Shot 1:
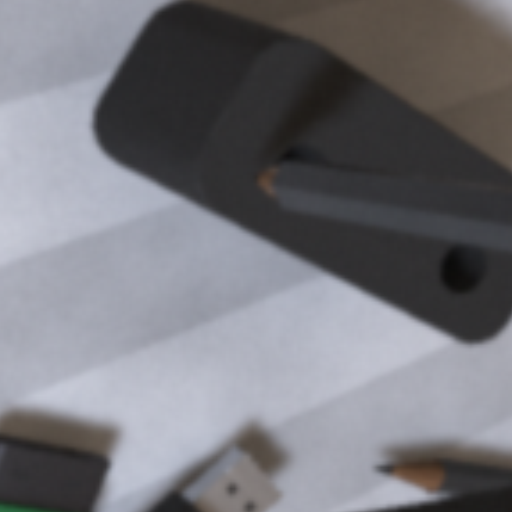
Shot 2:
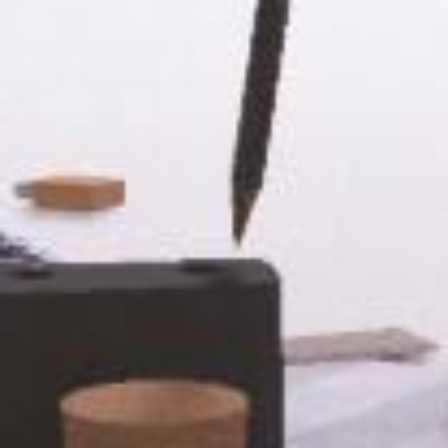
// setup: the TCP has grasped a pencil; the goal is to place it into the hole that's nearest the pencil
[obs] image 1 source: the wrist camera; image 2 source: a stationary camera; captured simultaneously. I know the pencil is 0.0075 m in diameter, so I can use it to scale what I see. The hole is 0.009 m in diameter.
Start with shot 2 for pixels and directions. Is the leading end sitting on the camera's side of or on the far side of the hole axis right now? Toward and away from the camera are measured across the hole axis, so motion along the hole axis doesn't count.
far side
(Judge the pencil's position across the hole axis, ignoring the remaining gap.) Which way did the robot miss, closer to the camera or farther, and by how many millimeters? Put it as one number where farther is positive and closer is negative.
+5 mm
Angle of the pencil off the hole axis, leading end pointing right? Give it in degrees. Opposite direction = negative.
-9
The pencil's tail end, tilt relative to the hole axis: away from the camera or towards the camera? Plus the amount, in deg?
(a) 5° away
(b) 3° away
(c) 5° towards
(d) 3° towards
c
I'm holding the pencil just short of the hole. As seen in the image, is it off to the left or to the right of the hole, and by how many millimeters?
To the right, 7 mm
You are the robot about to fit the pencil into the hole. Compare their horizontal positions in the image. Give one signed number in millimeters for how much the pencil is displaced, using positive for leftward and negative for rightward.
-7 mm
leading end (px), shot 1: (256, 178)
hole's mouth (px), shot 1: (301, 174)
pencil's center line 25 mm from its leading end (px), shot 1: (333, 190)
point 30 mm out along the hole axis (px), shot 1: (411, 224)
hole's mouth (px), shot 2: (200, 268)
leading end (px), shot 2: (236, 248)
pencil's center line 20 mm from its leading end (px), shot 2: (250, 153)
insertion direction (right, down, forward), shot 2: [0.01, 1.00, 0.07]
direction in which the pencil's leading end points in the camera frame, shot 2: [-0.15, 0.98, 0.15]
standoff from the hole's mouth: 3 mm
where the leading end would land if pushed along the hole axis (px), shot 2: (236, 263)
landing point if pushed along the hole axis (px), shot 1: (245, 173)
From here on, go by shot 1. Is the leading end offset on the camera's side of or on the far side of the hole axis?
camera's side
